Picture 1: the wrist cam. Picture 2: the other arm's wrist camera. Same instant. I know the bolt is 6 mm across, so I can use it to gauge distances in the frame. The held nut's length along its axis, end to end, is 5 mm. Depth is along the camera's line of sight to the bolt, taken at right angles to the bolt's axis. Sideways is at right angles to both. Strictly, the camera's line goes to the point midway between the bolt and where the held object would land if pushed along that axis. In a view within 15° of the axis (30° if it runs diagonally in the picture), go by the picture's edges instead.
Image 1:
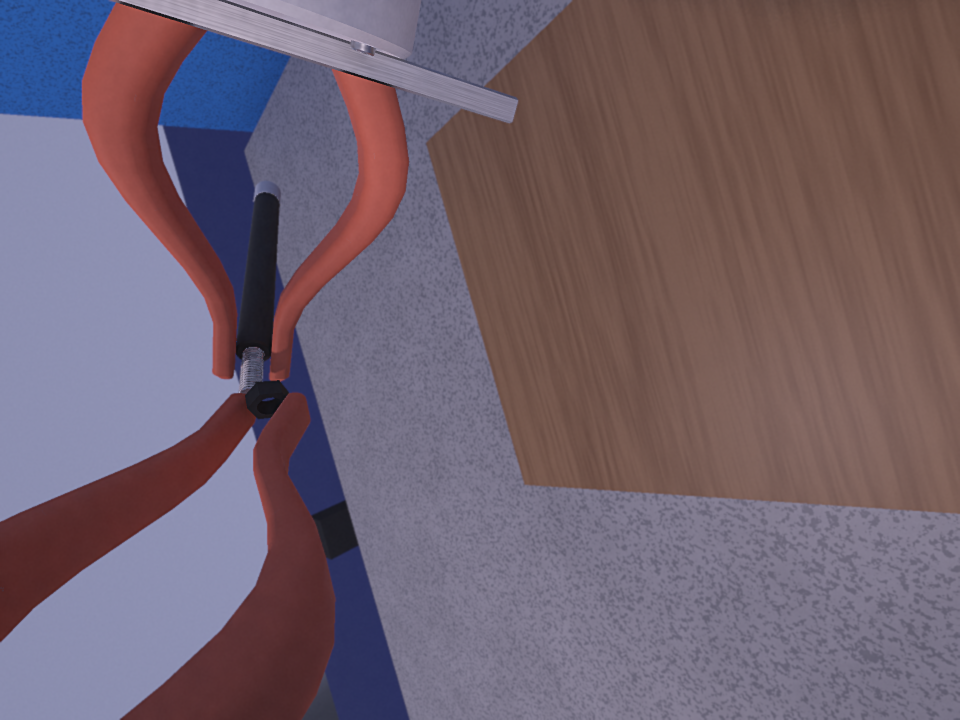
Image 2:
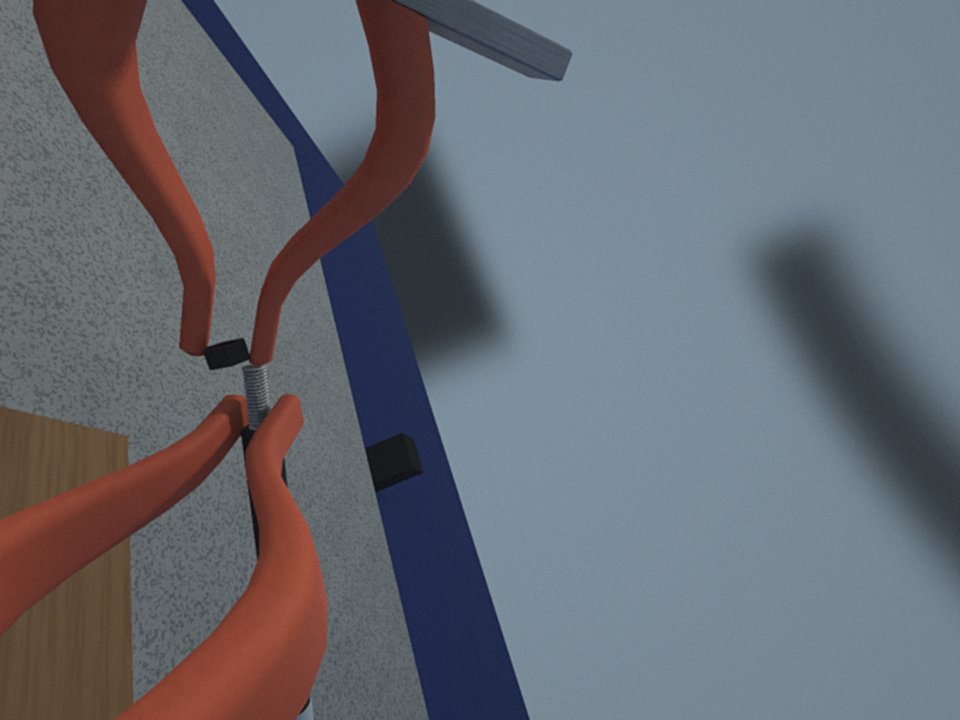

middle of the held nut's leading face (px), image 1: [267, 392]
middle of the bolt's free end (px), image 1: [249, 395]
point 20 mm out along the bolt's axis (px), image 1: [244, 456]
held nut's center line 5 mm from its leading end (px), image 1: [269, 405]
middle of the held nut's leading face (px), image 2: [230, 363]
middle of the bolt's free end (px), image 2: [253, 366]
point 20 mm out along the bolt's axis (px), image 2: [244, 288]
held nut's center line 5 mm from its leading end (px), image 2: [223, 344]
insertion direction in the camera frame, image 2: [0.01, 0.97, 0.23]
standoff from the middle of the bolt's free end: 2 mm
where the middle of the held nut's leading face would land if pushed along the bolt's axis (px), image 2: [231, 369]
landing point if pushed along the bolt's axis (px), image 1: [267, 388]
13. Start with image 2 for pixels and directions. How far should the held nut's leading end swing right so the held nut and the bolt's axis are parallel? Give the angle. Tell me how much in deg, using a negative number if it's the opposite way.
-11
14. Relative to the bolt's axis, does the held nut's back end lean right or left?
left
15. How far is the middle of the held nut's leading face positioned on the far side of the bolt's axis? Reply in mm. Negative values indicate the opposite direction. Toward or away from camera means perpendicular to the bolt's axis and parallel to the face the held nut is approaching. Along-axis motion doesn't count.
-1
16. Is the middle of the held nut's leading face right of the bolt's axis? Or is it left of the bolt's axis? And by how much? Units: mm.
left, 5 mm
